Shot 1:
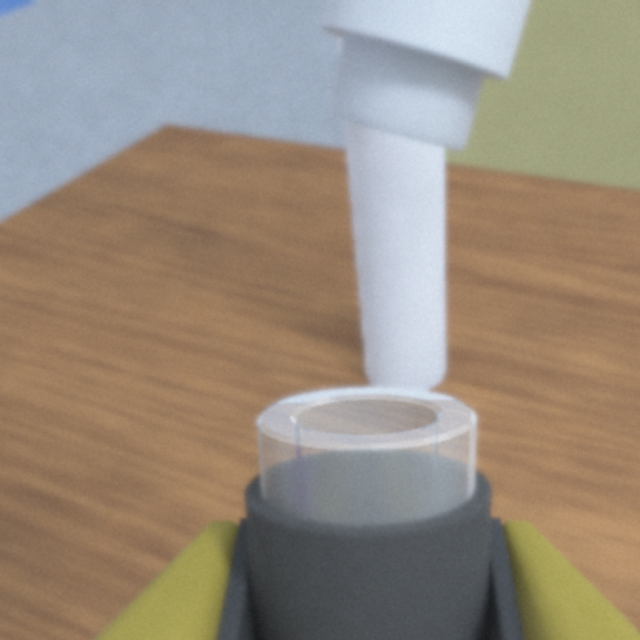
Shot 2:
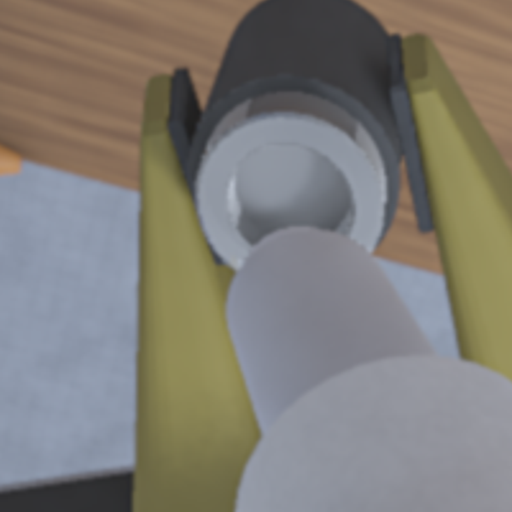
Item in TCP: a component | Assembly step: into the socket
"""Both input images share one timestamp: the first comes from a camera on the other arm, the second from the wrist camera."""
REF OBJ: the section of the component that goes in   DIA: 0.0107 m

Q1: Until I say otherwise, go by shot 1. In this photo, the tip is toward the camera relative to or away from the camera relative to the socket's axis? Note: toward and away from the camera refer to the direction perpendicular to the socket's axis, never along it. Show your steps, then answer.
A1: Shot 1: tip at [395, 134], socket at [366, 412]
Shot 2: tip at [298, 283], socket at [289, 206]
Let g be the gap along the axis, d the offset away from shot 1's camera, and s the offset to the right in shot 1
s ≈ 2.6 mm
In shot 1 it looks 20.9 mm out along the axis: 0.96 g + 0.26 d = 20.9
In shot 2 it looks 6.1 mm out along the axis: 0.38 g - 0.85 d - 0.37 s = 6.1
Solving: g = 21.4 mm, d = 1.3 mm
Answer: Away
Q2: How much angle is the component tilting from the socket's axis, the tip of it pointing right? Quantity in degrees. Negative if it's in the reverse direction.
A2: -15
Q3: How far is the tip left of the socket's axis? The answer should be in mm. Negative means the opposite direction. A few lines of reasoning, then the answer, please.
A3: Tip at [395, 134], socket at [366, 412]
Gap along the axis ≈ 21.3 mm
Pushed straight in, it lands at [397, 408]
Its miss has a component of 30.9 px right
Scale that way ≈ 11.76 px/mm
Offset = 30.9 / 11.76 = 2.6 mm
Answer: -2.6
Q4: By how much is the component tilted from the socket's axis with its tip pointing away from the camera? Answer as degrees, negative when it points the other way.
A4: 2
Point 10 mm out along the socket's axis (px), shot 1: [364, 290]
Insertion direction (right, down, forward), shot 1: [0.02, 0.91, 0.41]
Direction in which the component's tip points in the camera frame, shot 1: [-0.24, 0.87, 0.42]
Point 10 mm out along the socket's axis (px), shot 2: [281, 247]
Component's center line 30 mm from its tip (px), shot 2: [376, 449]
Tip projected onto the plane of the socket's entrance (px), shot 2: [313, 191]
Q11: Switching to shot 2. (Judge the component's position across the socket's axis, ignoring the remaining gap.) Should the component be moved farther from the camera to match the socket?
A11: Yes
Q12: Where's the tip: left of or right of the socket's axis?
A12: Right
